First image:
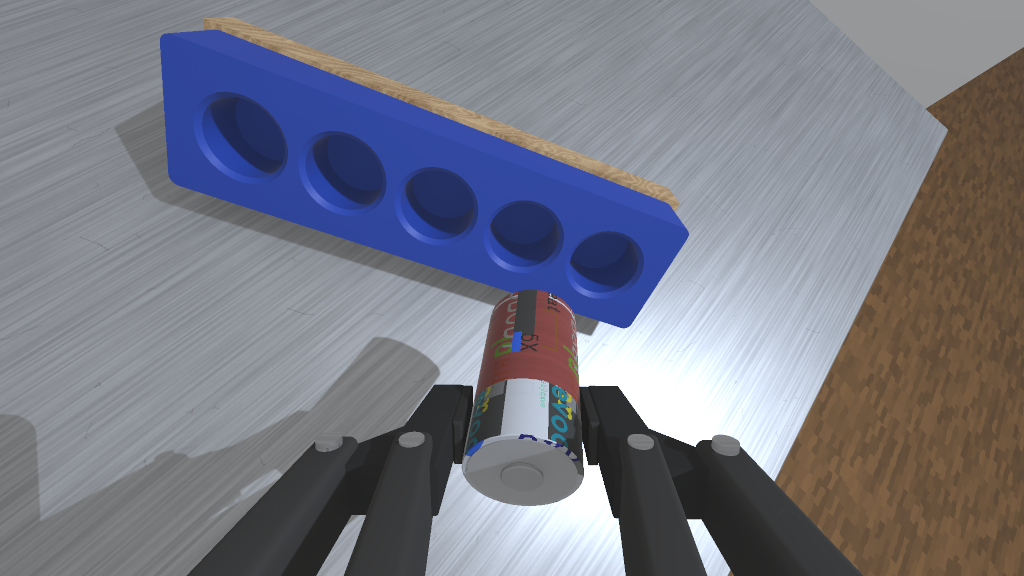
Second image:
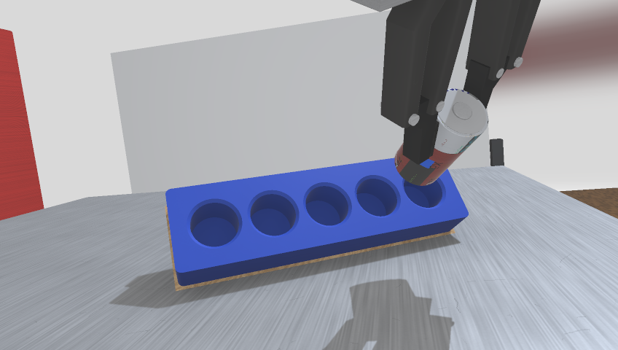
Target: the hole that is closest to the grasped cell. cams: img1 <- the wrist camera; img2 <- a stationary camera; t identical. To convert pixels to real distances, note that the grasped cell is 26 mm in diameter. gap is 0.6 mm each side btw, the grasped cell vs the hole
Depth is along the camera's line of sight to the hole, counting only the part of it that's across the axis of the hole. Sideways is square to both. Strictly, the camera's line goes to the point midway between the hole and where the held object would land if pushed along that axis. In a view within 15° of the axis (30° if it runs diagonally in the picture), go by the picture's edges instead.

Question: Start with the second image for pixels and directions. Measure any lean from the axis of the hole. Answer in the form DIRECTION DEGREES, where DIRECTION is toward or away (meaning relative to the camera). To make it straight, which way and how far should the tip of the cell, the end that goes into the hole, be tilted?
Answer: toward 4
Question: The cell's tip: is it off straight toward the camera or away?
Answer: Away, by 4°.
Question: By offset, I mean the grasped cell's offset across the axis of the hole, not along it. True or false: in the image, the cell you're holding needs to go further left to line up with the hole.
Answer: True
